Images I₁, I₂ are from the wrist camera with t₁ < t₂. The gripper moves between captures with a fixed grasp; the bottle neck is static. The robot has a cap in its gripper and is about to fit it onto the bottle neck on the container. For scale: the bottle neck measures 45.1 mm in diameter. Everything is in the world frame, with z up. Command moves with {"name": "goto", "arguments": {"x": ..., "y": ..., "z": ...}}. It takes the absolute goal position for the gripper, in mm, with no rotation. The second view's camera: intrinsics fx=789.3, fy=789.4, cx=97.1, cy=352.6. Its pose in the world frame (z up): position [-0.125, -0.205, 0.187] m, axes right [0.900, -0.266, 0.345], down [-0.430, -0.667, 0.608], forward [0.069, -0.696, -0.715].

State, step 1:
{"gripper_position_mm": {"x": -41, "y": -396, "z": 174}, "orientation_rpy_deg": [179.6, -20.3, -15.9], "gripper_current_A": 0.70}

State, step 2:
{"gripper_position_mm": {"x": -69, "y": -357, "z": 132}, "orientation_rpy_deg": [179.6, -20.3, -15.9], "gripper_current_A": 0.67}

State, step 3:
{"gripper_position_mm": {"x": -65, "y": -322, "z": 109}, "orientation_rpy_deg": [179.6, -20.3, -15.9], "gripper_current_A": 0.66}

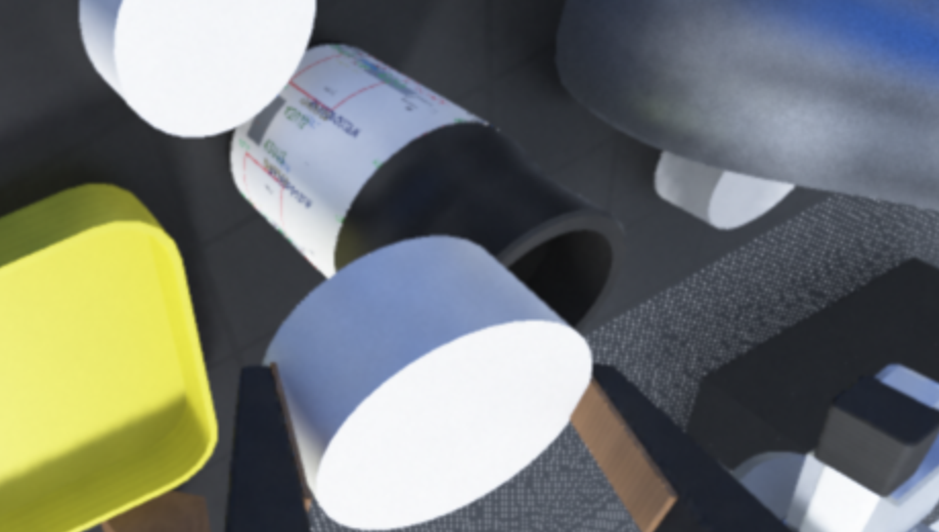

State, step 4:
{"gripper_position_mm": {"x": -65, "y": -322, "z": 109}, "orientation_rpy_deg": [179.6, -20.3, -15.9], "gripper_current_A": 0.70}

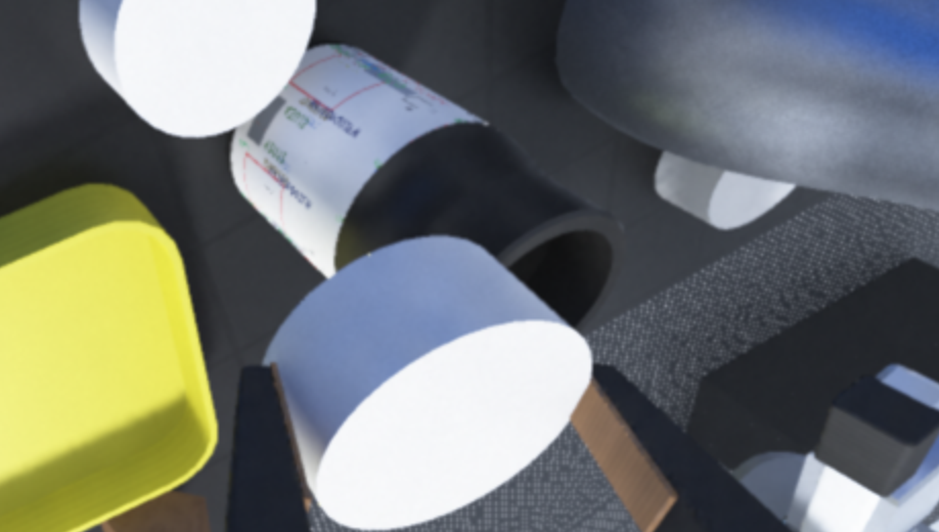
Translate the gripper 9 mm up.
{"name": "goto", "arguments": {"x": -65, "y": -322, "z": 118}}
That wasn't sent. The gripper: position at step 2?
{"x": -69, "y": -357, "z": 132}
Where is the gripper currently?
{"x": -65, "y": -322, "z": 109}
